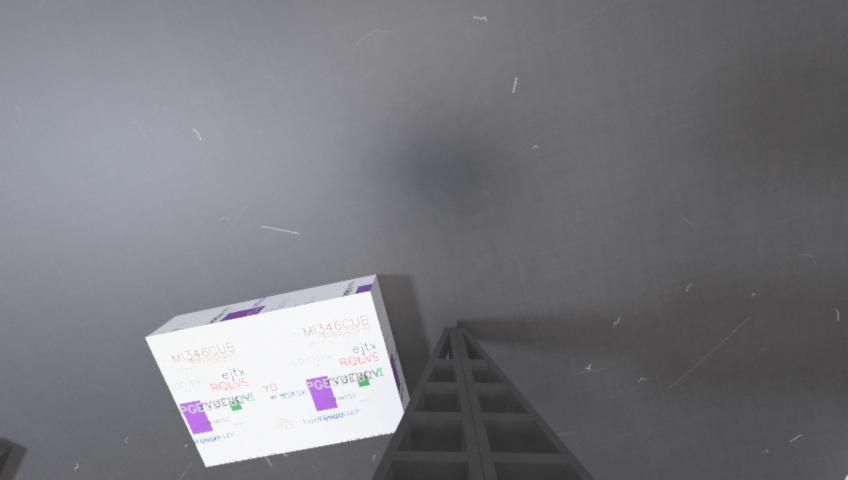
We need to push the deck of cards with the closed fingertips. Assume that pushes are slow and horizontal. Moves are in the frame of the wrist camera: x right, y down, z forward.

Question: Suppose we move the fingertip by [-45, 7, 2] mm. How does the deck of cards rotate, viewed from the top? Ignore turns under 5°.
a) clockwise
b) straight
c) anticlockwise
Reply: b

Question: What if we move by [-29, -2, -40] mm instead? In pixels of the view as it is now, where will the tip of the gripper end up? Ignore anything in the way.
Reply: [379, 360]
